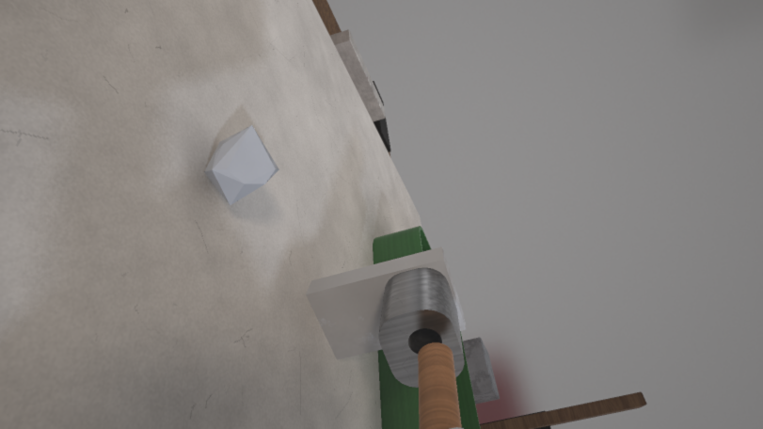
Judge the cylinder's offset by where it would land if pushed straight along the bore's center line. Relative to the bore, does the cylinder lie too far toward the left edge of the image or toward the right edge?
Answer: It lies too far toward the right edge.

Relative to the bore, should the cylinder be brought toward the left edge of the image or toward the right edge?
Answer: It should be brought toward the left edge.

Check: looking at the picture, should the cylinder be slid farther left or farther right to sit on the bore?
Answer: Farther left

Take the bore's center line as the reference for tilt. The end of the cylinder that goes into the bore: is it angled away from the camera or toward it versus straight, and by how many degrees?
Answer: Toward the camera, 2°

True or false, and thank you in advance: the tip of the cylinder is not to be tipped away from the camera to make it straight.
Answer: False

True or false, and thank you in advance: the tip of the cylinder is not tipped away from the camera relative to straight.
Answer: True

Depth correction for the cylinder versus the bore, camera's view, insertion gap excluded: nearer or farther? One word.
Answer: farther

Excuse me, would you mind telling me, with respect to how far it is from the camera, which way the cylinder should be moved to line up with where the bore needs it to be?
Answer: Farther from the camera

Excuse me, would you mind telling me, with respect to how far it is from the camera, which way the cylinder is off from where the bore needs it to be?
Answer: Too near the camera
